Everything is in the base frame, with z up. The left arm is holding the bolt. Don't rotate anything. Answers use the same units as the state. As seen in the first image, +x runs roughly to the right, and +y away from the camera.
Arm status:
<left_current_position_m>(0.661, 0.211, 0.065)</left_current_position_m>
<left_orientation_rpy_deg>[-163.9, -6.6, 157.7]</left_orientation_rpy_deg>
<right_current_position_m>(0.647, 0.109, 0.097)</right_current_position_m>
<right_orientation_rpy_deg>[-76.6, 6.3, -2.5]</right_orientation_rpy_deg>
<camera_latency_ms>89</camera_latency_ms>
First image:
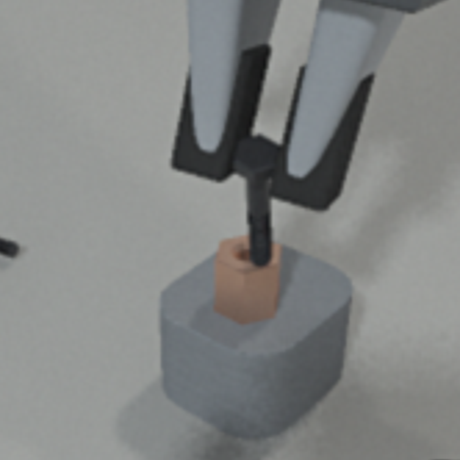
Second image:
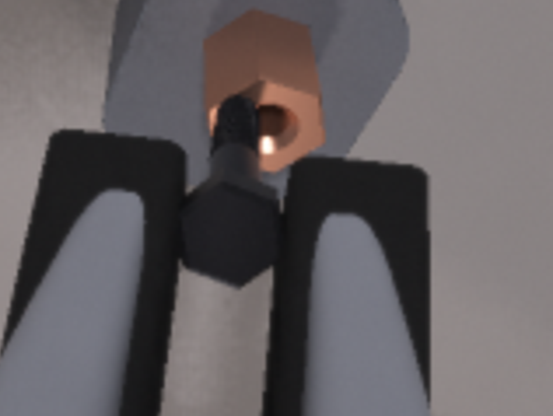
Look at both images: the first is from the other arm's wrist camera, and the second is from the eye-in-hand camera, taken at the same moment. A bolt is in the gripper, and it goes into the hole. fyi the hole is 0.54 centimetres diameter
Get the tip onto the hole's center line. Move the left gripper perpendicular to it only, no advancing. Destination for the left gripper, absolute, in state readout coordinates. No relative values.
(0.659, 0.215, 0.065)
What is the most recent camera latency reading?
89 ms
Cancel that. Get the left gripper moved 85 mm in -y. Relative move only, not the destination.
(0.000, -0.085, 0.000)
